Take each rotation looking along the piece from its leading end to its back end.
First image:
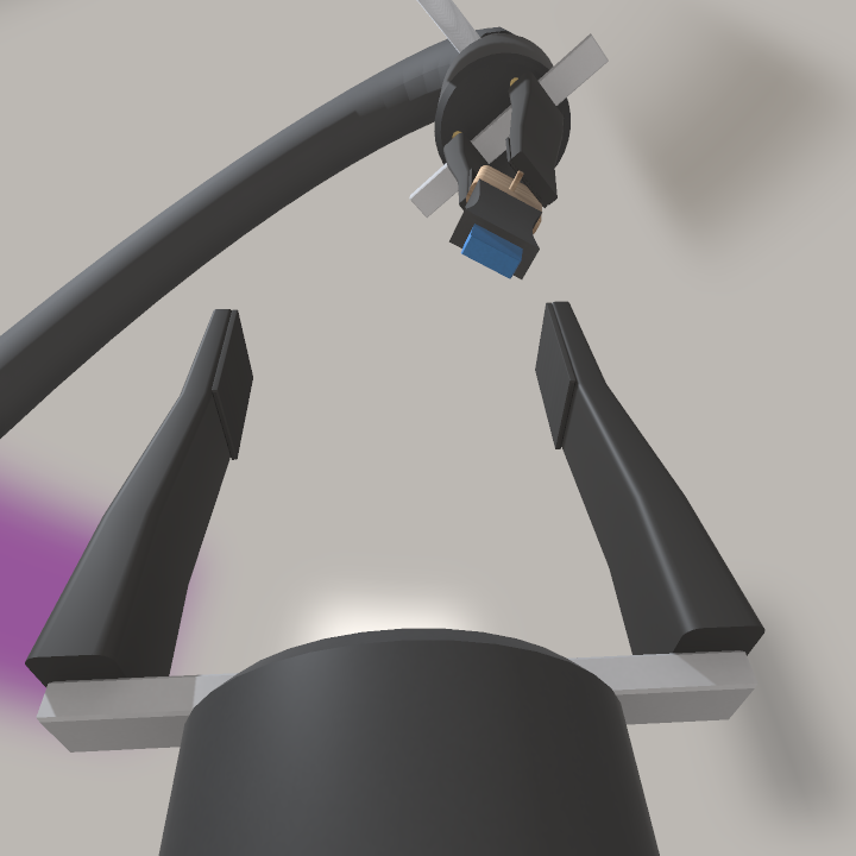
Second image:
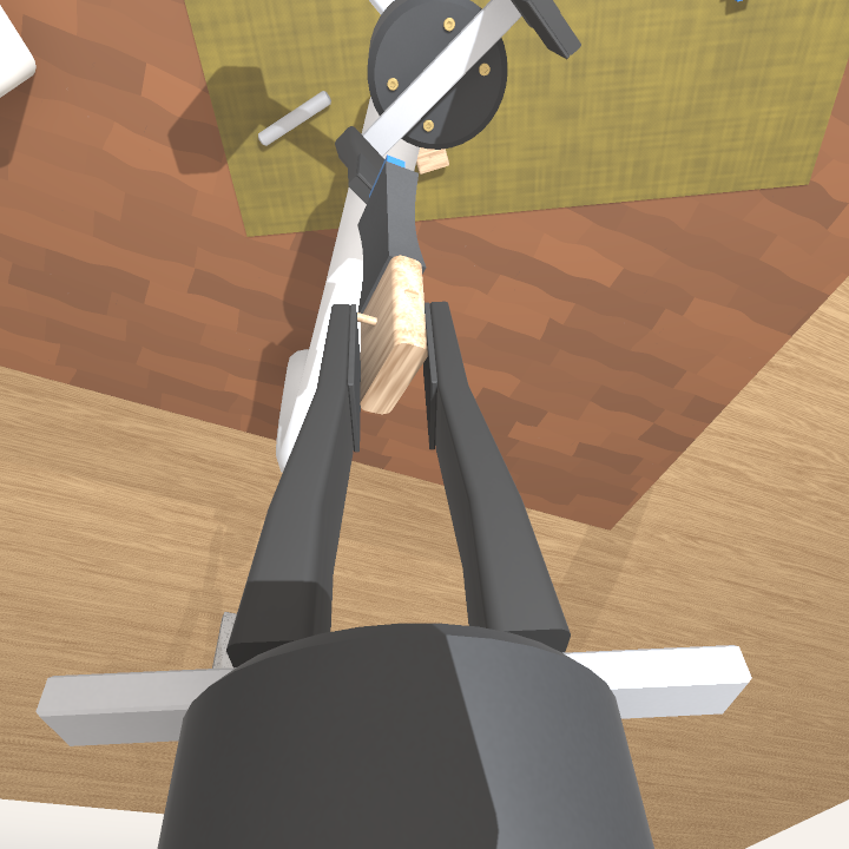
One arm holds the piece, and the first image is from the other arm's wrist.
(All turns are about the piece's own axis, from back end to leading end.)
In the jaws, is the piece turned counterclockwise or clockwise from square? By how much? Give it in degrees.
24° counterclockwise
